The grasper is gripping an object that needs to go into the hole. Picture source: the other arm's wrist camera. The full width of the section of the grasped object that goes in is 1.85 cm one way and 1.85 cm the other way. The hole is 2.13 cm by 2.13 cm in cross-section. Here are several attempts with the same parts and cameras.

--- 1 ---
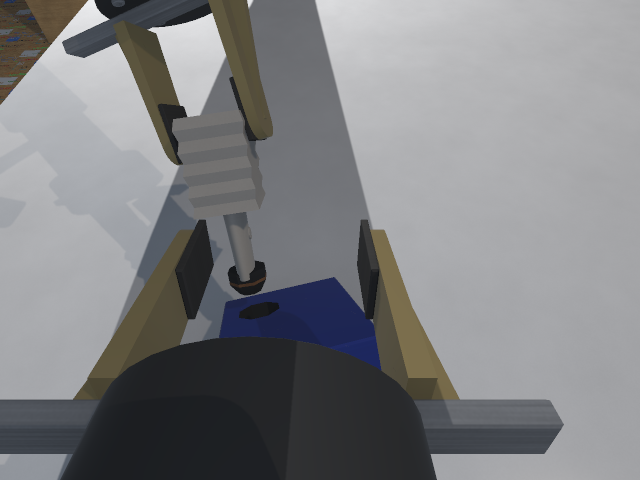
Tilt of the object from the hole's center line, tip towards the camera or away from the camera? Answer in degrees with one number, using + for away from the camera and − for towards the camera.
7
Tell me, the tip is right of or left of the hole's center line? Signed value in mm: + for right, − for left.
-1.9
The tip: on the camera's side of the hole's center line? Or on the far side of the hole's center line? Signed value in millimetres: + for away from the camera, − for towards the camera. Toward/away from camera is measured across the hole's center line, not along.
2.7
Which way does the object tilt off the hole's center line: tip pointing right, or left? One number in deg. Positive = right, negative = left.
-1

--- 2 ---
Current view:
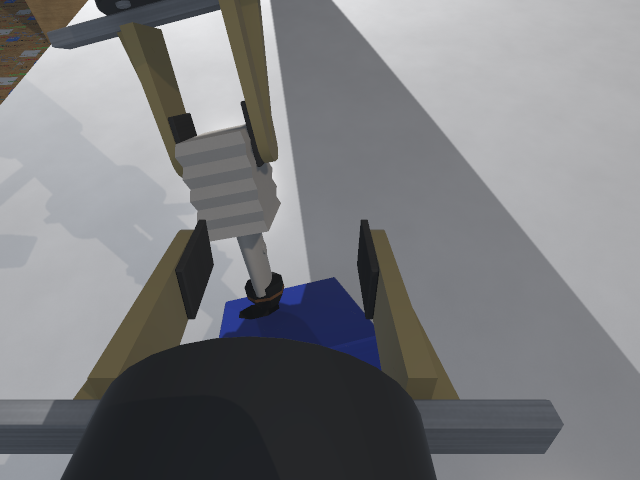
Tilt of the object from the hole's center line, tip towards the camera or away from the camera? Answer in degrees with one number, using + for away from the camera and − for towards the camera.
10
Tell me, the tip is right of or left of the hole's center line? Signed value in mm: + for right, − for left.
5.9
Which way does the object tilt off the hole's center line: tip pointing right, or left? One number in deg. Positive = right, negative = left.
3

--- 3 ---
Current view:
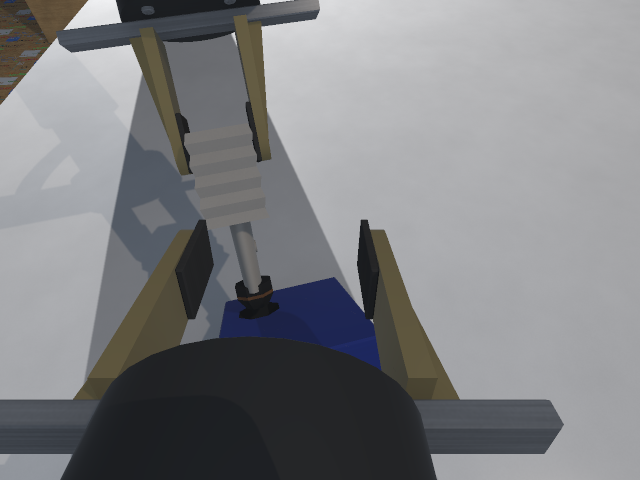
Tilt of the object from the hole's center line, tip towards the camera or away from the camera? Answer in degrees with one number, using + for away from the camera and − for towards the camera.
0
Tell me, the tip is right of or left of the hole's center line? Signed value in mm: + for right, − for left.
0.0
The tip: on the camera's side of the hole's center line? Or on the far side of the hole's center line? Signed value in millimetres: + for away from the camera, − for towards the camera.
0.0
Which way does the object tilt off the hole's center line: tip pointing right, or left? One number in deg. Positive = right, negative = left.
0

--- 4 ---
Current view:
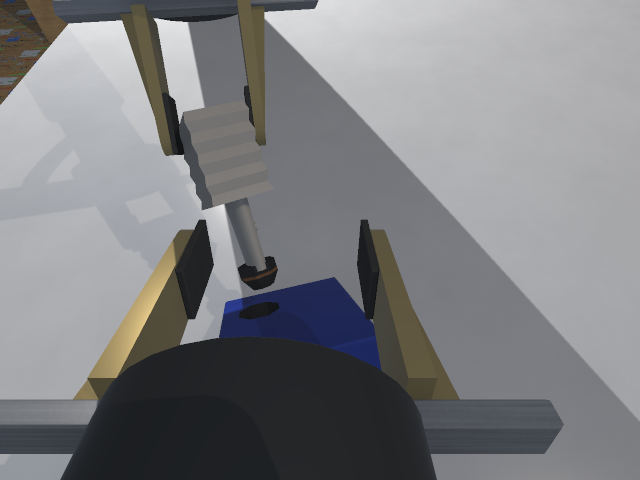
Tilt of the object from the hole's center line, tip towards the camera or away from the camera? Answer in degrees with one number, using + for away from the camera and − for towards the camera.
-3
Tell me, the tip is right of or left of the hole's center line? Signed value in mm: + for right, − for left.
4.7
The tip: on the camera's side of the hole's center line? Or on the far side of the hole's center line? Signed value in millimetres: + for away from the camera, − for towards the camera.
0.1
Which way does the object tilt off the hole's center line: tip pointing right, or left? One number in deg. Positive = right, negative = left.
6

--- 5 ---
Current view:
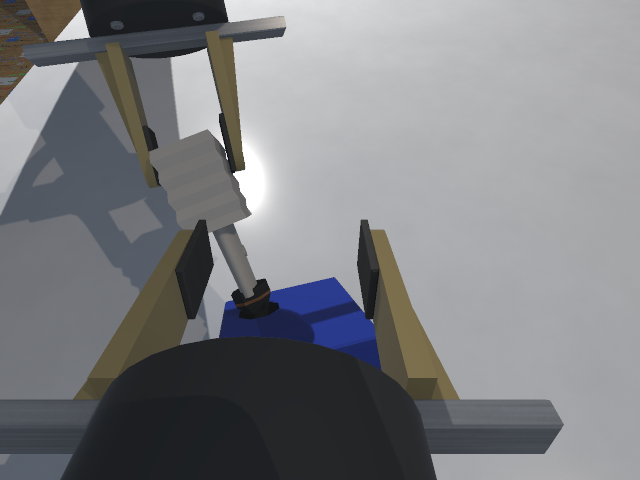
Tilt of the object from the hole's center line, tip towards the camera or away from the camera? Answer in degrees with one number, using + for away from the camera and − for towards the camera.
-5
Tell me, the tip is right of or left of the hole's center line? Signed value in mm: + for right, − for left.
-0.3
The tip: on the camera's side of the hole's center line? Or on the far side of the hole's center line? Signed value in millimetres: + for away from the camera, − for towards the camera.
-3.1
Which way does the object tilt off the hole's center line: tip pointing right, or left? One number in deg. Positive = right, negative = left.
10

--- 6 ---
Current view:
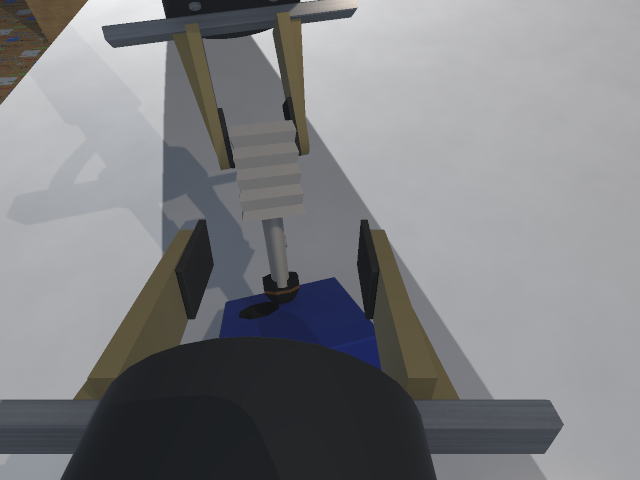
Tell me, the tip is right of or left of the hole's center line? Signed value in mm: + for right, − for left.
13.5
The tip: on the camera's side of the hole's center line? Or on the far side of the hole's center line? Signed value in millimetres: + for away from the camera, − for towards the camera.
0.4
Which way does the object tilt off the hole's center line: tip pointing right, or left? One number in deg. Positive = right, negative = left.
-4

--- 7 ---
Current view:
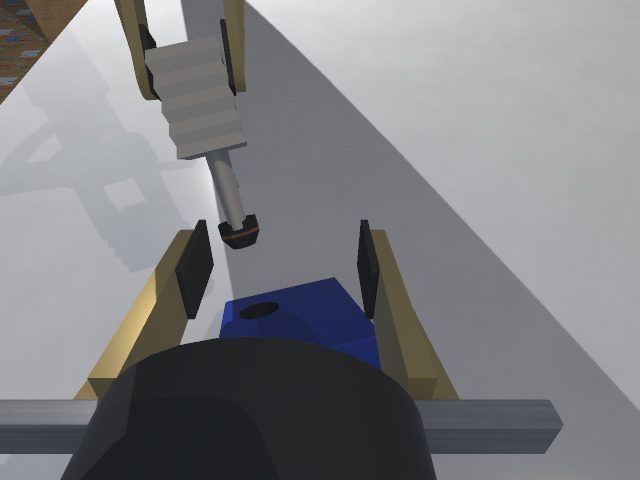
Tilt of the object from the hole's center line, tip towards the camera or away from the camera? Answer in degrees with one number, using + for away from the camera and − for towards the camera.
2
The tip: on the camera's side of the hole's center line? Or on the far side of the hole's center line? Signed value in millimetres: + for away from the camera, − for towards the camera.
-6.4
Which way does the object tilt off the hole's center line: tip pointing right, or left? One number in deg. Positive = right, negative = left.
4

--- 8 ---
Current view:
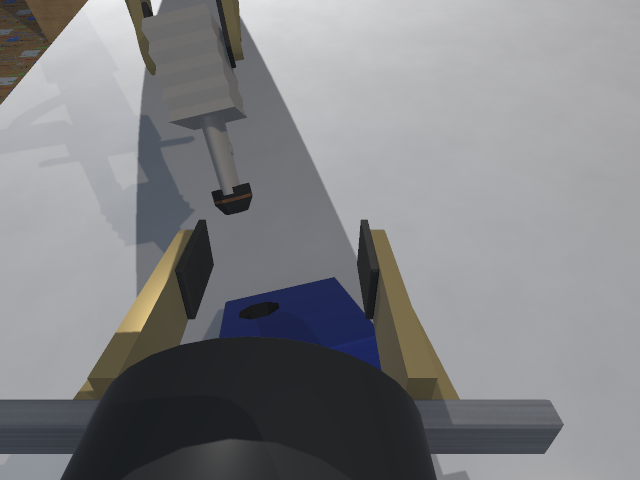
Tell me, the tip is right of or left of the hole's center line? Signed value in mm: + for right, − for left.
-0.1
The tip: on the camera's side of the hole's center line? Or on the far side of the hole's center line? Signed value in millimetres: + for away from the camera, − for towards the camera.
3.2
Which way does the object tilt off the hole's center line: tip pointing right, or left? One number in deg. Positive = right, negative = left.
3
